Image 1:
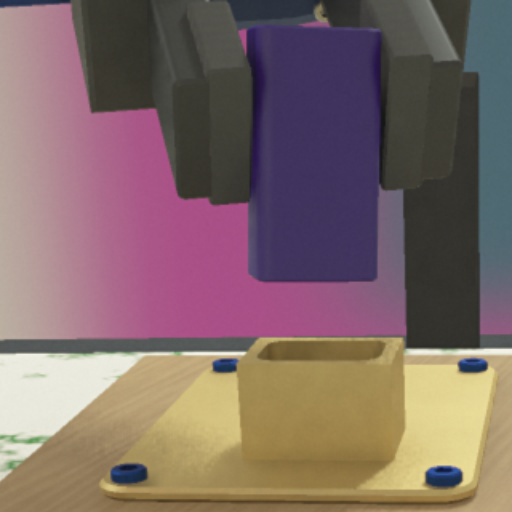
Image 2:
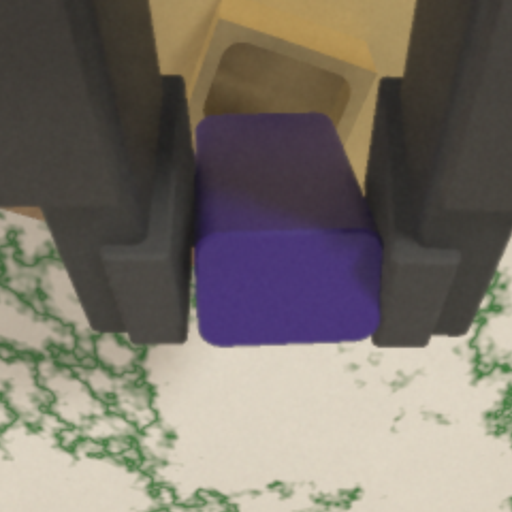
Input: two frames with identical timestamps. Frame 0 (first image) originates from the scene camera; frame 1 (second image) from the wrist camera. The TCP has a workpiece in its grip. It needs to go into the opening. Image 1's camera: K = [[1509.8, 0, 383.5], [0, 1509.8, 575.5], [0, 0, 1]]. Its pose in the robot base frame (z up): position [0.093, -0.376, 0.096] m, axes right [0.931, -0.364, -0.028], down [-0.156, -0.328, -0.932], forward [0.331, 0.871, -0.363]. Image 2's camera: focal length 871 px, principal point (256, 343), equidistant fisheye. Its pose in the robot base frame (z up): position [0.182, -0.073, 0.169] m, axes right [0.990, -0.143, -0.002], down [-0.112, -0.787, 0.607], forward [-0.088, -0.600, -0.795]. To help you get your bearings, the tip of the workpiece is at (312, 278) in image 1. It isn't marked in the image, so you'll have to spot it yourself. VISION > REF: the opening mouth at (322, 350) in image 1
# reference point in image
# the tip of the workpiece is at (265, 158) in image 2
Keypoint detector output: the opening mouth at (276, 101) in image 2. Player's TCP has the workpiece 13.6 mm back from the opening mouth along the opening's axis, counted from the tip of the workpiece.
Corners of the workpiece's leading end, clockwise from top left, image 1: (248, 274), (360, 273), (377, 281), (261, 282)
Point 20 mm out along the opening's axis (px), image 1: (317, 236)
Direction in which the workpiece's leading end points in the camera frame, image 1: [-0.02, 0.96, 0.29]
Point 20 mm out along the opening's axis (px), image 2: (279, 152)
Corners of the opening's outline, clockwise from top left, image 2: (228, 36), (357, 81), (321, 162), (197, 122)
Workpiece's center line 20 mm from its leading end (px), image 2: (275, 213)
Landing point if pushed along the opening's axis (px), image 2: (264, 123)
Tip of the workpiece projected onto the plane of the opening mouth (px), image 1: (315, 355)
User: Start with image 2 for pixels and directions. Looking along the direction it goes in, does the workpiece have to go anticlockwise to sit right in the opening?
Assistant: No
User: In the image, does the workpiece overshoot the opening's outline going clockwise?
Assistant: No.
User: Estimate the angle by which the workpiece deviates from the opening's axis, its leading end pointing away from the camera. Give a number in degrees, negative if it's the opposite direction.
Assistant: 4
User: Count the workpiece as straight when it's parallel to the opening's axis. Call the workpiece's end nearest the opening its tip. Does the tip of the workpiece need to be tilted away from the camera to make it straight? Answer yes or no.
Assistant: no
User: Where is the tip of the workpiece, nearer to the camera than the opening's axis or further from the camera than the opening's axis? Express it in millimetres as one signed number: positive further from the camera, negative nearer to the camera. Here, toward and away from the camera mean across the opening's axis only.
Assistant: 3.9
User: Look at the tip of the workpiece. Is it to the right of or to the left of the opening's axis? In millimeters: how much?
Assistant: Left, 2.1 mm
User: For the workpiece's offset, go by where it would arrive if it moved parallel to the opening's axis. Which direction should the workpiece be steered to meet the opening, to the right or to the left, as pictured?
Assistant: It should be steered to the right.
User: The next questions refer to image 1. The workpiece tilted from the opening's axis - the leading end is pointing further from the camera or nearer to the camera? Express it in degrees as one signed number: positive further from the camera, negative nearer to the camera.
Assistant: -4
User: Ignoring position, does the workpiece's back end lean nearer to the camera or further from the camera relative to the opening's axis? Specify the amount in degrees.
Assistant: Further, 4°
